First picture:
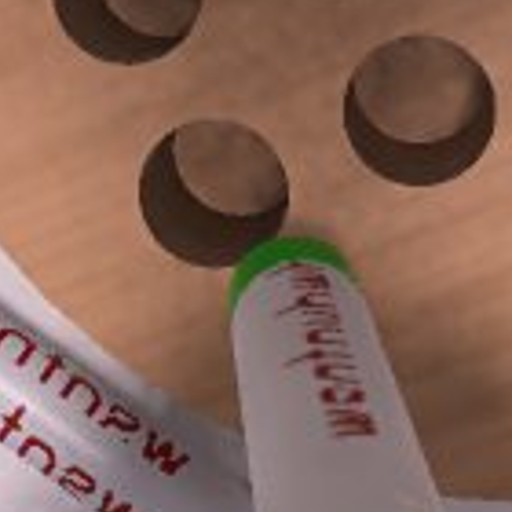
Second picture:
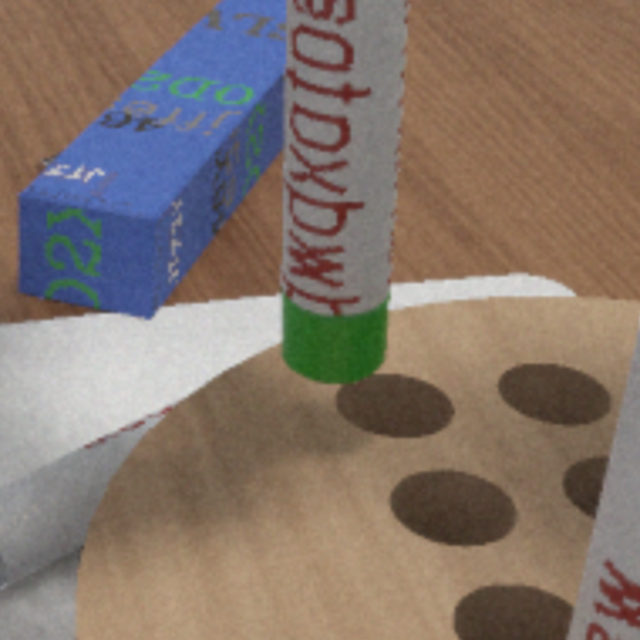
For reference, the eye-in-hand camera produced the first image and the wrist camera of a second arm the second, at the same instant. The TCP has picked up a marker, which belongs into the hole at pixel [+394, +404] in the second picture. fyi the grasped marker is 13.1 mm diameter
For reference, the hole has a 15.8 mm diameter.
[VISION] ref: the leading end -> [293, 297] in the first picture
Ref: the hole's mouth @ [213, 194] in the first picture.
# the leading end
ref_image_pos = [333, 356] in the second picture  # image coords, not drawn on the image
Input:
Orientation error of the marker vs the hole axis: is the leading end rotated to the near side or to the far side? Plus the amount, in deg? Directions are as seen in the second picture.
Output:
7° to the far side
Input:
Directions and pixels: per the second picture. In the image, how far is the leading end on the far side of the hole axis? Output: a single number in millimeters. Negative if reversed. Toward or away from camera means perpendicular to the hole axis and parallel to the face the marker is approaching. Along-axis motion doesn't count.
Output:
-8.8
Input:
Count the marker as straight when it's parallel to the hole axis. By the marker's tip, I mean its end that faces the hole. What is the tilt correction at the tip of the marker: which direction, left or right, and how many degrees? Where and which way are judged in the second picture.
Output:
Left, 3°
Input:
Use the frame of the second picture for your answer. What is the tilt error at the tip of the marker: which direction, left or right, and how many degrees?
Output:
Right, 3°
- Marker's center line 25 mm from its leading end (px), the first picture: [312, 372]
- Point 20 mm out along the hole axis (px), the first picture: [192, 229]
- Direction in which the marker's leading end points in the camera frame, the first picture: [-0.09, -0.22, 0.97]
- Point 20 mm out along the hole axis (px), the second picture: [412, 271]
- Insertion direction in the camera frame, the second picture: [-0.07, 0.73, 0.67]
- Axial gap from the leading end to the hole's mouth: 11.4 mm
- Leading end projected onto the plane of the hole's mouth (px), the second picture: [324, 433]
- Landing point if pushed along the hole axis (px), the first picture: [300, 273]
